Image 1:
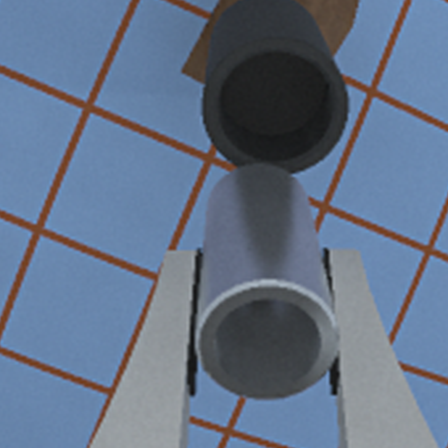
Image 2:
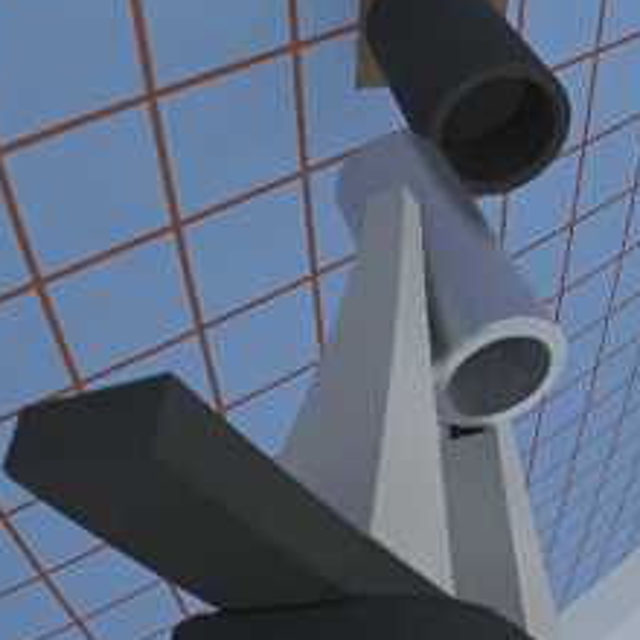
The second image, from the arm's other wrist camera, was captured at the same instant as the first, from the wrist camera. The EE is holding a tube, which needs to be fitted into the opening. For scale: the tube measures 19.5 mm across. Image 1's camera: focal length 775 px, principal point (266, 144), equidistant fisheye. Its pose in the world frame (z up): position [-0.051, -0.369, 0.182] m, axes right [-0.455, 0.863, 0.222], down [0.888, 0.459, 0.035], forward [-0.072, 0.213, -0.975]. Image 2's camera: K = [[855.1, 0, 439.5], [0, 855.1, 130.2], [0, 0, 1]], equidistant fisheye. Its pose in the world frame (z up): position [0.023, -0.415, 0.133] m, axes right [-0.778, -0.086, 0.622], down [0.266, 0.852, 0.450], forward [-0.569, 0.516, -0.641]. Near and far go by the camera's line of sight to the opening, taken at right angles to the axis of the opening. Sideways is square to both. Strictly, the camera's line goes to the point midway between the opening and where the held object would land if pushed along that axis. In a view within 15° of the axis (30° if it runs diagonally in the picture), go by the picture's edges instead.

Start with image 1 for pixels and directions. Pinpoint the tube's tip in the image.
(258, 212)
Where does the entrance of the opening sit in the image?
(275, 109)
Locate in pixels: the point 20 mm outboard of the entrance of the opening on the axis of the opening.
(282, 150)
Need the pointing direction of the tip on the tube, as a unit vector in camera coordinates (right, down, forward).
[-0.04, -0.31, 0.95]
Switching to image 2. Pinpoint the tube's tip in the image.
(392, 183)
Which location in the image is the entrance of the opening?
(500, 133)
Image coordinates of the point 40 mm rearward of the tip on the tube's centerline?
(482, 346)
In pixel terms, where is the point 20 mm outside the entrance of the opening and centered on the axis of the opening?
(546, 202)
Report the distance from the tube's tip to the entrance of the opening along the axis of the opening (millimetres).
1.2 mm
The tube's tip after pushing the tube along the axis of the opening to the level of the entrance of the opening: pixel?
(390, 179)
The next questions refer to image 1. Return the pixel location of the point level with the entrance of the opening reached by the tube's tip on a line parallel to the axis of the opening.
(258, 209)
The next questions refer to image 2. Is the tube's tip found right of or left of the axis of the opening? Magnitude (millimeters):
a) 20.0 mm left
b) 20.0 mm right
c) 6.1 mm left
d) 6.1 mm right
a
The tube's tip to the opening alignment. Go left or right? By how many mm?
Right, 20.0 mm
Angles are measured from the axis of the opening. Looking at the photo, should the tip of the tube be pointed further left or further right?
It should be pointed further right.
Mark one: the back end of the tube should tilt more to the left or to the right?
left
